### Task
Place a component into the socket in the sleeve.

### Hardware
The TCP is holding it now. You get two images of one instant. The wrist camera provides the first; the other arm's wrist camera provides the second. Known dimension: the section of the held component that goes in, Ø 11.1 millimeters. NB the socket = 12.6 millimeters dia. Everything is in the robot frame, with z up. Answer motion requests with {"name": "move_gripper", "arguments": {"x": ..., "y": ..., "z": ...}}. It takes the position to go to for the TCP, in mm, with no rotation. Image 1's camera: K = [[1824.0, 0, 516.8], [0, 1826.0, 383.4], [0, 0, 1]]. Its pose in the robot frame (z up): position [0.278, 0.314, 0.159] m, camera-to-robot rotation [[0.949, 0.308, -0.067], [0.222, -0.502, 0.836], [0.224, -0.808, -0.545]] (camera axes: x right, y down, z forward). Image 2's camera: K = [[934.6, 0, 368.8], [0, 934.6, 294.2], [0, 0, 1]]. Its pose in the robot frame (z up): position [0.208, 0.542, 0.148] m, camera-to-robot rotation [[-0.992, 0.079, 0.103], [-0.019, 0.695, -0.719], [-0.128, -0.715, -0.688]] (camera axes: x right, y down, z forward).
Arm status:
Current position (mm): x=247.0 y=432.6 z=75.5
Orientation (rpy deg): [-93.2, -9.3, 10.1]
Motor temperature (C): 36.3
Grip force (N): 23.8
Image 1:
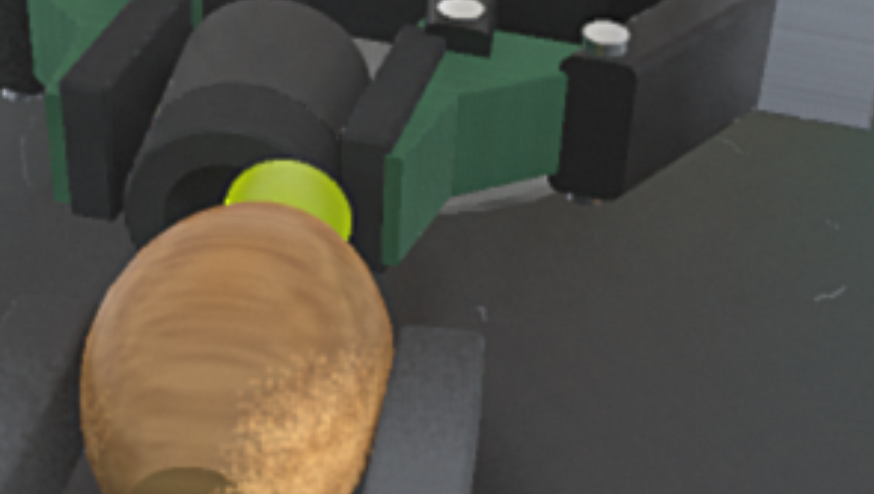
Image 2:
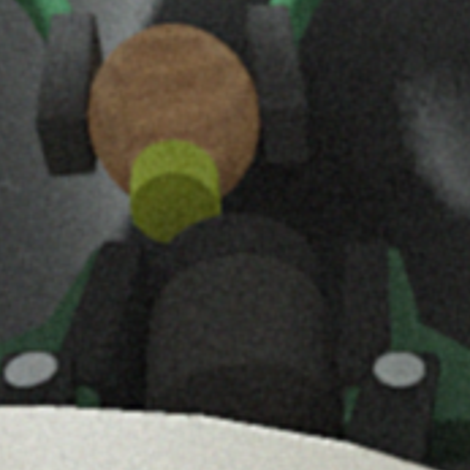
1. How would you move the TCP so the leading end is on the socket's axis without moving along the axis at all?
{"name": "move_gripper", "arguments": {"x": 241.2, "y": 432.2, "z": 68.0}}
